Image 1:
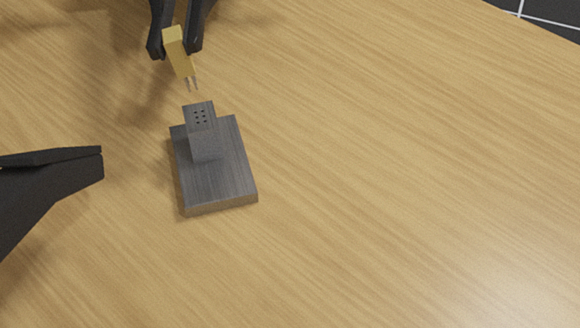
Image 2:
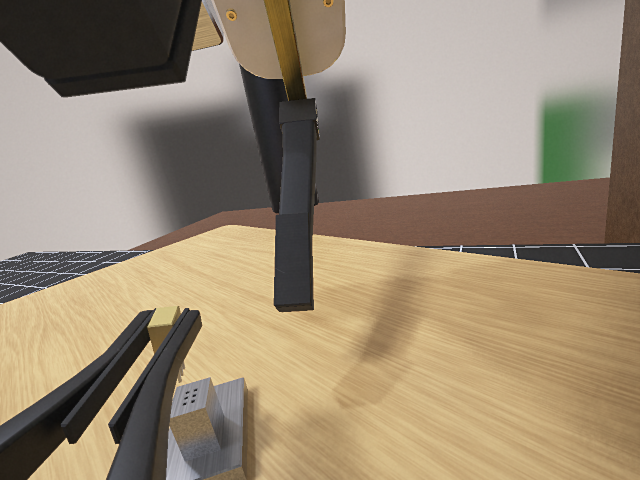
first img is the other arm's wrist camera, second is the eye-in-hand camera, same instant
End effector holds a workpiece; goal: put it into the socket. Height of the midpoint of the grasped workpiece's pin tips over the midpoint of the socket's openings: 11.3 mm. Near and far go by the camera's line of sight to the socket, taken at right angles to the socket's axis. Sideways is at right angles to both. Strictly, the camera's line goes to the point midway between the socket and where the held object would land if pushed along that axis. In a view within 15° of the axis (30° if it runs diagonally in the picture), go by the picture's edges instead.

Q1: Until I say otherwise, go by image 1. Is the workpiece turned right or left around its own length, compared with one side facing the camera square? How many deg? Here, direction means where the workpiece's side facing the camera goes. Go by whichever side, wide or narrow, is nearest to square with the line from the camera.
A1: left, 7 deg

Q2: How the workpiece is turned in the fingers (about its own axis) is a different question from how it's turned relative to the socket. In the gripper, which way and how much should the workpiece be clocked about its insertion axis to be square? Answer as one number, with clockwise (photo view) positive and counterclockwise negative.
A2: 11°

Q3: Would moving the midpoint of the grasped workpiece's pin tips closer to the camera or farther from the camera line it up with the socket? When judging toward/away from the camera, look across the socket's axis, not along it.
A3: closer

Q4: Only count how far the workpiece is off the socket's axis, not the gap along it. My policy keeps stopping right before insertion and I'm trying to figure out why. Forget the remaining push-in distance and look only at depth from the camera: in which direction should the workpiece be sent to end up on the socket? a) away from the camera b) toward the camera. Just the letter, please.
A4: b

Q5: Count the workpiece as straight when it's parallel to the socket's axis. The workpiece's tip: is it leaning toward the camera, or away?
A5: toward

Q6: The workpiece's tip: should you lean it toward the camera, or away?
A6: away

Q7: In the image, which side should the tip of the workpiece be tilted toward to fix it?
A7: Left

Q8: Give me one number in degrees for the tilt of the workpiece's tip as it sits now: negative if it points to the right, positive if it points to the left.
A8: -10°

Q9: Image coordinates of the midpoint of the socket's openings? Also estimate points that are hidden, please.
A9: [200, 116]

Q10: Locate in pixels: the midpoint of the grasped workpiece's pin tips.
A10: [192, 86]

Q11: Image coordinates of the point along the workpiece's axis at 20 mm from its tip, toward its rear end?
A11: [172, 37]

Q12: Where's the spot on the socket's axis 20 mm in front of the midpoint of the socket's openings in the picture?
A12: [192, 74]

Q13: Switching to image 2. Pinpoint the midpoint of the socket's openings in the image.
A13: [190, 396]

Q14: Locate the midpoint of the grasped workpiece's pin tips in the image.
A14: [177, 375]

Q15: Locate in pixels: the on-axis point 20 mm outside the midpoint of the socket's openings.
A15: [169, 343]

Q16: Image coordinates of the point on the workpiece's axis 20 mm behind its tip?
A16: [164, 319]

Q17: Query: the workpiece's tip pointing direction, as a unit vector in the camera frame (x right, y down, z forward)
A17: [0.00, 0.92, 0.39]

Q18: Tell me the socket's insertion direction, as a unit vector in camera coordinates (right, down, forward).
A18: [0.19, 0.94, 0.30]

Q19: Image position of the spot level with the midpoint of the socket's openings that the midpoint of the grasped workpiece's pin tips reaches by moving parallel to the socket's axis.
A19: [189, 405]

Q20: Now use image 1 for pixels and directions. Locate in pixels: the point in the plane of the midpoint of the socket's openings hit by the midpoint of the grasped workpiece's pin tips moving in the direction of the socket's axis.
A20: [197, 108]

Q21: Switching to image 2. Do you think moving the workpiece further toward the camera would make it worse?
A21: Yes

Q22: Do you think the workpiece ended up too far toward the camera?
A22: Yes
